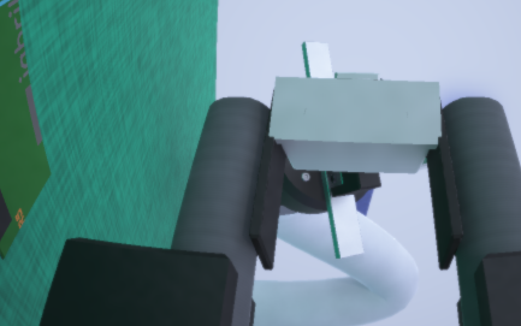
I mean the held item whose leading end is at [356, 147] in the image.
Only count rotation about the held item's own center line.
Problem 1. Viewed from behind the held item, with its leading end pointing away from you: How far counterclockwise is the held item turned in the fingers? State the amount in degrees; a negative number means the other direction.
-2

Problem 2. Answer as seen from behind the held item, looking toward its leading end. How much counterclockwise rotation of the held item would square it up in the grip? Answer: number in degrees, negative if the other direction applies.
2

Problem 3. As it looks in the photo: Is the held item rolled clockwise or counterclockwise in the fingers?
clockwise
